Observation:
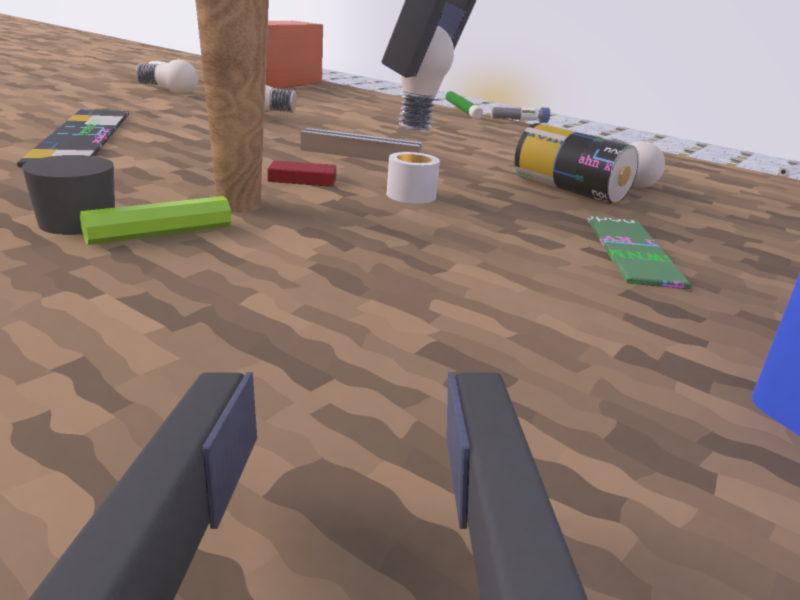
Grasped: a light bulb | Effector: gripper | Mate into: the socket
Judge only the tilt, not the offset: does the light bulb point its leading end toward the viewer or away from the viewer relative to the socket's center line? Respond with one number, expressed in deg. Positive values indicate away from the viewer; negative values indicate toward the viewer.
-3

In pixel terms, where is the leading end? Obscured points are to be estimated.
[414, 127]

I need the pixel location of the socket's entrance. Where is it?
[414, 158]

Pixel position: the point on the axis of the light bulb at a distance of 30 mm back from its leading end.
[423, 65]

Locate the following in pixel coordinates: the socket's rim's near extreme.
[414, 162]

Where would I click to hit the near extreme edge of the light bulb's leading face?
[414, 129]

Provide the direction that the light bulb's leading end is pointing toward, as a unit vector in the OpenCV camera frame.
[-0.14, 0.91, 0.40]

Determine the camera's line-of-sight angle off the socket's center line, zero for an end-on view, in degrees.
76°

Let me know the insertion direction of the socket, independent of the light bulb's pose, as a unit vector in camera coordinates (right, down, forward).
[-0.08, 0.89, 0.44]

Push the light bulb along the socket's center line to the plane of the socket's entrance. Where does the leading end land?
[411, 157]

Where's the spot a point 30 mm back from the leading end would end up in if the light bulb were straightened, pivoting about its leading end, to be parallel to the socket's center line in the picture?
[420, 64]
